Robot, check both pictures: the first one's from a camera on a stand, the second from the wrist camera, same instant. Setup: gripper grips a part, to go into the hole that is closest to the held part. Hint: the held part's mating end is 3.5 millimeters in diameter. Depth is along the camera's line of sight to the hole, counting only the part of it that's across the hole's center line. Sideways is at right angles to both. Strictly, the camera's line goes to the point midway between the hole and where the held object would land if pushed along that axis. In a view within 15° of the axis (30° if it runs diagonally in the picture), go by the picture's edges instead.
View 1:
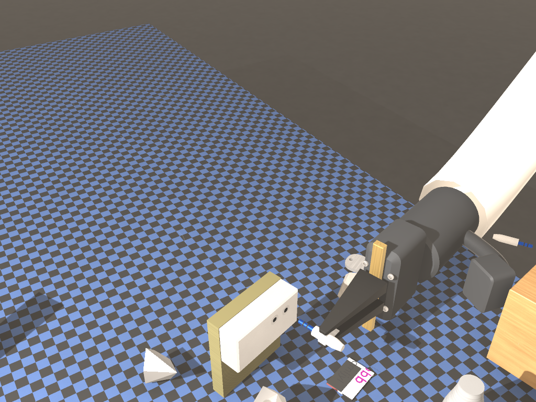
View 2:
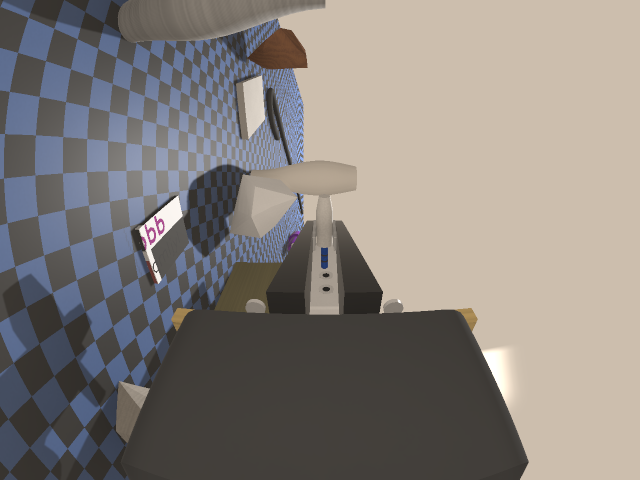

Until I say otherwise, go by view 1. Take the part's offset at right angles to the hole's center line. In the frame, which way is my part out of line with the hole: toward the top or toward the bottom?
bottom
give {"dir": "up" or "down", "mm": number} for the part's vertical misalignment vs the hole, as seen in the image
{"dir": "down", "mm": 1}
